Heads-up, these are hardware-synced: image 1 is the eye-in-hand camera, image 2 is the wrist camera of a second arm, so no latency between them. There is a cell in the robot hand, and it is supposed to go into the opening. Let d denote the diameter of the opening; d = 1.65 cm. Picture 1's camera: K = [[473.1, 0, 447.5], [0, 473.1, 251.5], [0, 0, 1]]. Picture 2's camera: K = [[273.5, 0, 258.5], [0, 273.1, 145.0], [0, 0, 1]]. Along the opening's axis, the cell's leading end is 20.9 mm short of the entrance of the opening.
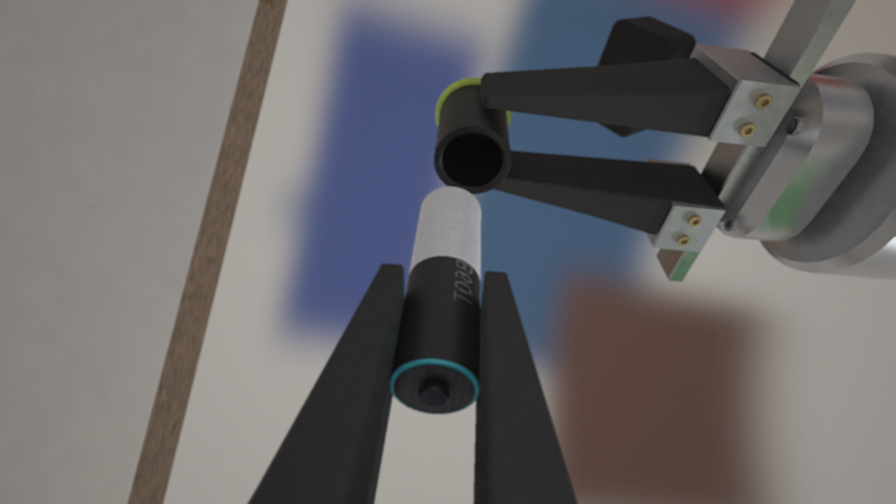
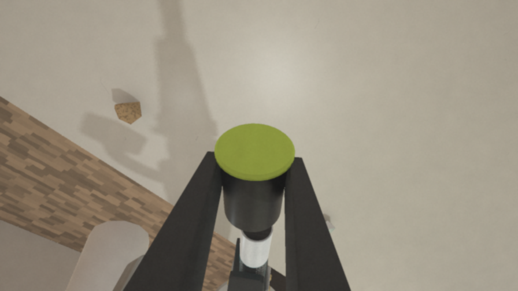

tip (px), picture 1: (450, 211)
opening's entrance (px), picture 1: (472, 162)
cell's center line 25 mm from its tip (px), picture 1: (444, 282)
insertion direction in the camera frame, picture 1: [0.05, -0.65, 0.76]
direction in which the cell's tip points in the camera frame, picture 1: [0.06, -0.63, 0.77]
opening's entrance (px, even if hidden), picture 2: (252, 207)
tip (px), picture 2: (256, 226)
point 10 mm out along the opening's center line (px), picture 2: (252, 222)
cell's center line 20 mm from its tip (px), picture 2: (254, 248)
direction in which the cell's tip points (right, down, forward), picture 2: [0.06, -0.73, -0.68]
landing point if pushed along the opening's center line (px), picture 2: (258, 197)
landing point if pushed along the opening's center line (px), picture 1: (454, 166)
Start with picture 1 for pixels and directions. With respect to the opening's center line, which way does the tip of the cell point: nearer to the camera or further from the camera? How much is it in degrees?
1° further
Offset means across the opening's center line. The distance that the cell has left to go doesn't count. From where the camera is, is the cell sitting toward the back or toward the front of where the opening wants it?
back
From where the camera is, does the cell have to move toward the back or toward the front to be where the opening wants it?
front
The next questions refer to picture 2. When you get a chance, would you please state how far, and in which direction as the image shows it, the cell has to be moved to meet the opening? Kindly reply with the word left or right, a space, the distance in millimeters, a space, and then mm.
left 2.1 mm
